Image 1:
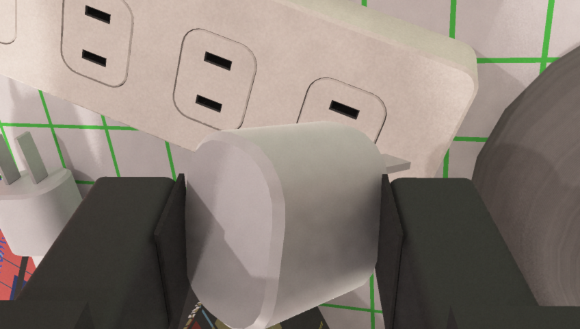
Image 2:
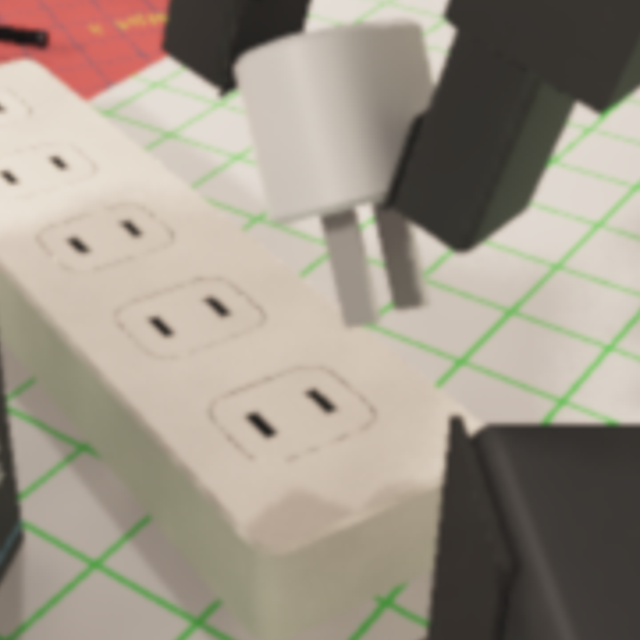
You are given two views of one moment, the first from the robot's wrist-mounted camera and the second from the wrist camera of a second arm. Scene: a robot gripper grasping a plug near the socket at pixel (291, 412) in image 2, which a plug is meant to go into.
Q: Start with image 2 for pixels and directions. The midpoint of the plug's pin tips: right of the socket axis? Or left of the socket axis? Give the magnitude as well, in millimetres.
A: Right, 14.9 mm
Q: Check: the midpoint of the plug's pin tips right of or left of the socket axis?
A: Right
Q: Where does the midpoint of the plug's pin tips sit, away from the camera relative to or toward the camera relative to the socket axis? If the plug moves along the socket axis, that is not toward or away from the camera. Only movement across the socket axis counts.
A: Toward
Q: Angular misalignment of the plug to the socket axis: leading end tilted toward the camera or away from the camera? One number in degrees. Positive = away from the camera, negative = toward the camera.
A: -30
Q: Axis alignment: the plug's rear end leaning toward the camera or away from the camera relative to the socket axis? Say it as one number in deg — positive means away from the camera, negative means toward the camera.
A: 30
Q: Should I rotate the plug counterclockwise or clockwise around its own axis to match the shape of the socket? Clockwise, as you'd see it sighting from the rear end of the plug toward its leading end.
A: Clockwise
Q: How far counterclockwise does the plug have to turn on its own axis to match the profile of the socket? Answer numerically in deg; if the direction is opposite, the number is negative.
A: -17
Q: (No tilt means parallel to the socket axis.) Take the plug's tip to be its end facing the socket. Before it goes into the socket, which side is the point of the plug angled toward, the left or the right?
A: It's angled toward the right.
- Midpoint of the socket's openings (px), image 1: [336, 131]
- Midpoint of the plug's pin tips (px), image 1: [393, 190]
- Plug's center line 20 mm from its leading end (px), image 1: [328, 207]
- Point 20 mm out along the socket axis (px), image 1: [318, 166]
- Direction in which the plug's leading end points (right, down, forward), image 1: [0.71, -0.12, 0.69]
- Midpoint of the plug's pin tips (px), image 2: [388, 317]
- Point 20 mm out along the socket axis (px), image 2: [295, 319]
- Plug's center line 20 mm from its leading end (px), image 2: [360, 191]
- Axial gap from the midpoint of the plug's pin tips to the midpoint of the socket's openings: 27.8 mm
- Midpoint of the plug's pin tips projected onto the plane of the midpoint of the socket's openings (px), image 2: [376, 452]
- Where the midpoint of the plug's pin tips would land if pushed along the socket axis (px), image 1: [405, 134]
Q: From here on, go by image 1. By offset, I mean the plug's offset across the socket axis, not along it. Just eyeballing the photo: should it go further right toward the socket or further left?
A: It should go further left.
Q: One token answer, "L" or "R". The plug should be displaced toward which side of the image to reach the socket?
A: L
